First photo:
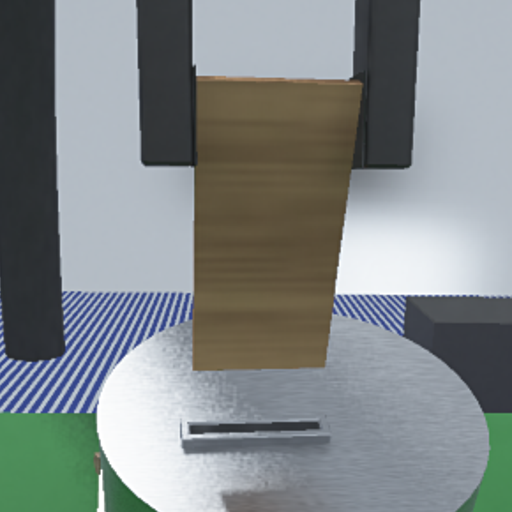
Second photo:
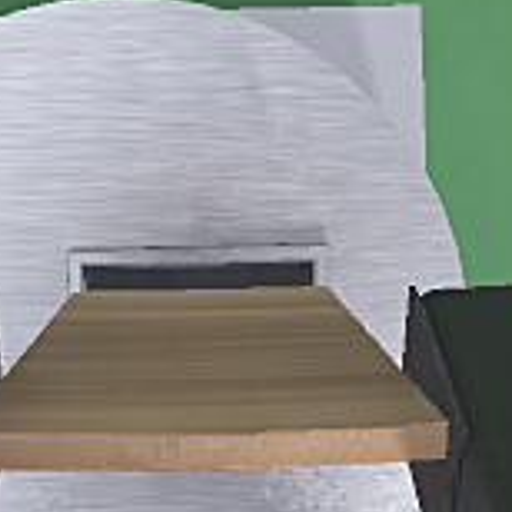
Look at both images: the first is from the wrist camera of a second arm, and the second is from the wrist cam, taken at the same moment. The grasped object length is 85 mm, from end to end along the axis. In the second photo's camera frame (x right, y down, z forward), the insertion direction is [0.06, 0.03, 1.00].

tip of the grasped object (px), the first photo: [259, 366]
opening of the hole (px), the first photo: [255, 425]
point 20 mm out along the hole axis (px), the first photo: [259, 375]
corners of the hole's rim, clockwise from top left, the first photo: [189, 423], [318, 419], [321, 428], [190, 432]
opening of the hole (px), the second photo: [199, 277]
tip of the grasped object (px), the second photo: [200, 299]
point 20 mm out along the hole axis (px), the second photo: [199, 293]
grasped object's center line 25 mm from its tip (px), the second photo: [201, 326]
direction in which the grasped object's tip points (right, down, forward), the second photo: [0.06, 0.03, 1.00]
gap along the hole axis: 22.9 mm
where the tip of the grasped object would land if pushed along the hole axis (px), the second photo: [200, 280]
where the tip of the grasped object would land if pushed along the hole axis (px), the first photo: [254, 424]
